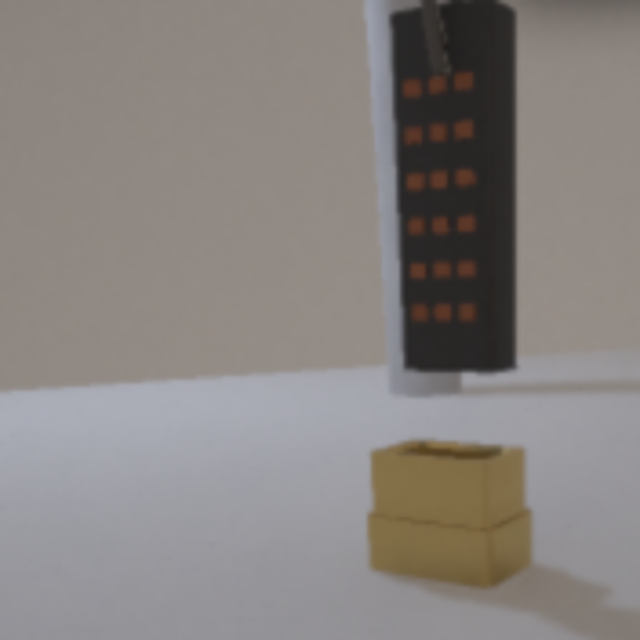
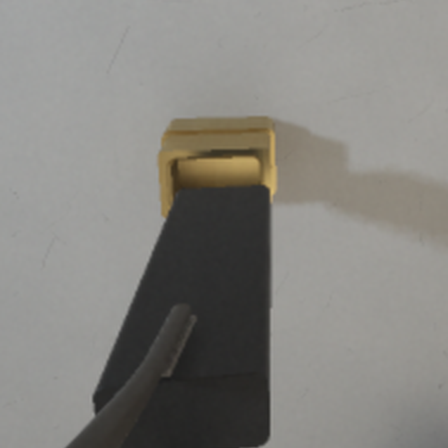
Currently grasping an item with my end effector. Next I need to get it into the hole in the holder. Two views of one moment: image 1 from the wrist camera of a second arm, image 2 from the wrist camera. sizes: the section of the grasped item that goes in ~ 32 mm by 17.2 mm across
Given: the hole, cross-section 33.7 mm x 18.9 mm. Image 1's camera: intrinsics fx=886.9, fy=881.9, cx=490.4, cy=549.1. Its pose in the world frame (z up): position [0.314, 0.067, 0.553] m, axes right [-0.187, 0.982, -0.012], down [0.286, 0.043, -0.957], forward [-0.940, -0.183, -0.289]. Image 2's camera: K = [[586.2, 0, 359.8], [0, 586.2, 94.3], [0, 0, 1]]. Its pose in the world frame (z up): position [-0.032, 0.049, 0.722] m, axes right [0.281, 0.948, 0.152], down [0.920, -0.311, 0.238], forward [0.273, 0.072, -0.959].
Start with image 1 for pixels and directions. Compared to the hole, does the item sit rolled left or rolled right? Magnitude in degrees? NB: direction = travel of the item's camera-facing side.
right, 0.6°
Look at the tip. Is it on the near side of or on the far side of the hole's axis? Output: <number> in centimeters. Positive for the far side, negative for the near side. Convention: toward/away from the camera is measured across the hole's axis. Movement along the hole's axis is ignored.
-0.2
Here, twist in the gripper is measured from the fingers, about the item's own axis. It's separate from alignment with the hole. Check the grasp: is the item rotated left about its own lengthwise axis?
yes
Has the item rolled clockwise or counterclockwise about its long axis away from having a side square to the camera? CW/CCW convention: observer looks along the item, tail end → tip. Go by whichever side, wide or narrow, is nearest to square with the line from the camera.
clockwise
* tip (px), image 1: (460, 370)
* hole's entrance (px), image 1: (448, 449)
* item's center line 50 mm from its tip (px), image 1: (456, 194)
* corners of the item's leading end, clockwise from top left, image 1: (400, 371), (430, 367), (520, 369), (493, 373)
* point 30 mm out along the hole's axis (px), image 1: (445, 352)
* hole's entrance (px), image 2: (216, 183)
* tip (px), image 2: (224, 209)
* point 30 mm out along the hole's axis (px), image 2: (208, 217)
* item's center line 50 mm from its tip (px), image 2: (209, 286)
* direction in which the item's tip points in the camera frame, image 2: [-0.14, -0.22, 0.96]
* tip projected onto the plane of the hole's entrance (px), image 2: (229, 182)
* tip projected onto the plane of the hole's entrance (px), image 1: (461, 450)
